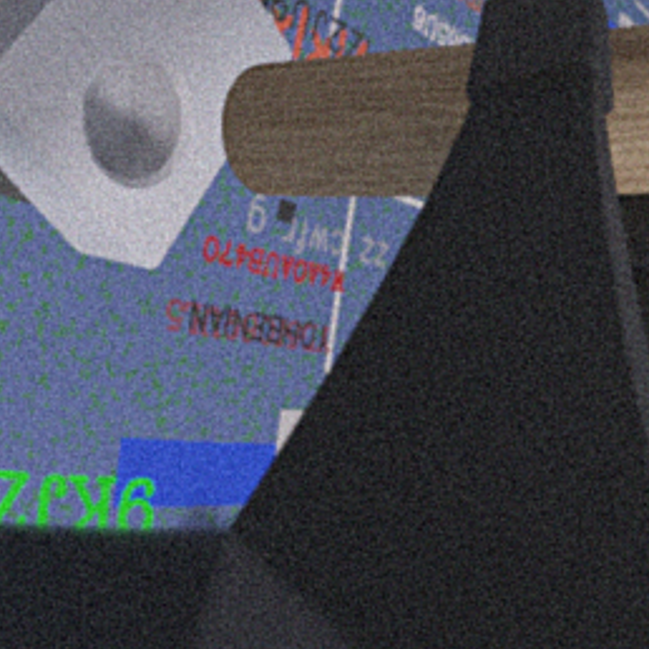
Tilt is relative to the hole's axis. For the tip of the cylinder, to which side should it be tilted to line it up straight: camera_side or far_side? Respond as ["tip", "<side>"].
["tip", "far_side"]
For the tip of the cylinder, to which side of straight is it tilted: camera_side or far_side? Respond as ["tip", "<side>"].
["tip", "camera_side"]
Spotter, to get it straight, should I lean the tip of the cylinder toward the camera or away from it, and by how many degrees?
Away from the camera, 1.5°
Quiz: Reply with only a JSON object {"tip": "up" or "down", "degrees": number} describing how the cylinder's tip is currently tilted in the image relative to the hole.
{"tip": "down", "degrees": 3.0}
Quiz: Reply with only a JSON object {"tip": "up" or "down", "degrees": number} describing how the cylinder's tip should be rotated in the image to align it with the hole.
{"tip": "up", "degrees": 3.0}
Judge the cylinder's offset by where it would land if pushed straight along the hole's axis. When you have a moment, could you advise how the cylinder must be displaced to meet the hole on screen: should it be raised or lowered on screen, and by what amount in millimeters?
Raised, 1.6 mm
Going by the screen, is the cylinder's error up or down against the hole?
The error is down on the screen.
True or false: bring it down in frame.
False
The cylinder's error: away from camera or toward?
Toward the camera.
